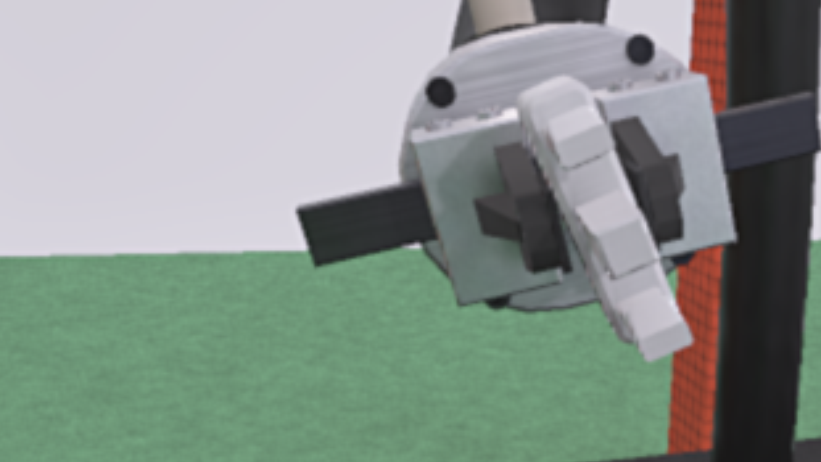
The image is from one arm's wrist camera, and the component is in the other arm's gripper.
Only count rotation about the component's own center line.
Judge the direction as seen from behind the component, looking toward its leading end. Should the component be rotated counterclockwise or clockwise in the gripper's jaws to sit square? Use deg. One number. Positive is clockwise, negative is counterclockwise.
-10
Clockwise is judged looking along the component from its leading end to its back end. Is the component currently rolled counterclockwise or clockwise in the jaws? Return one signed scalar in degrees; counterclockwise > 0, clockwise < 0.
10
